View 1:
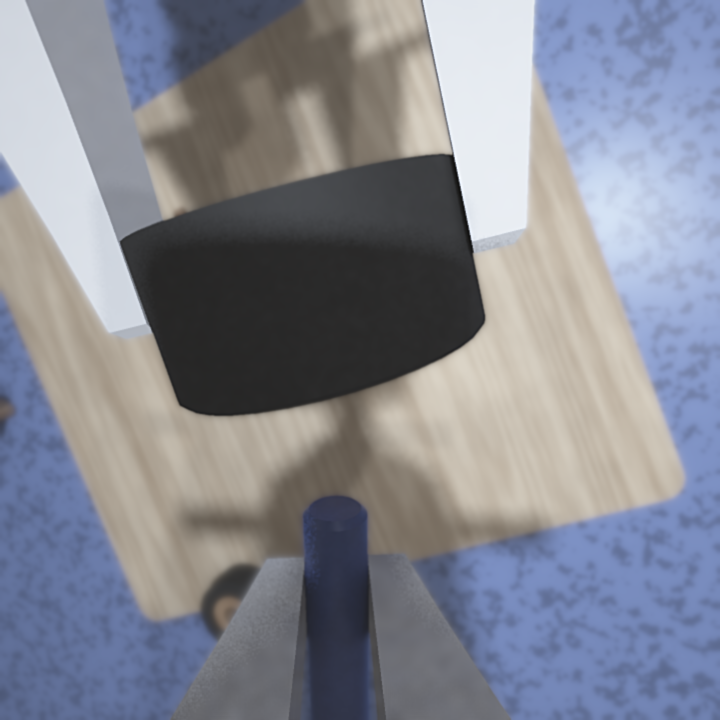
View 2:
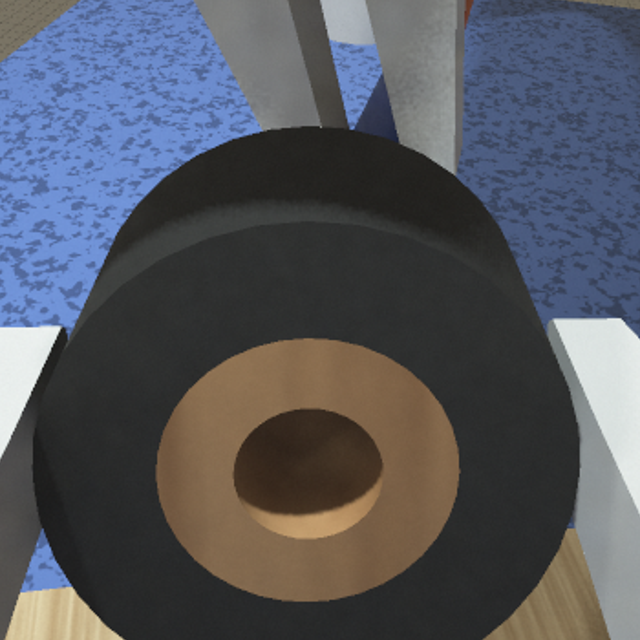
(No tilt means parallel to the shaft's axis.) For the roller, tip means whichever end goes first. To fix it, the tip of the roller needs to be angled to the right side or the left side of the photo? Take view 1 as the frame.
It needs to be angled to the left side.
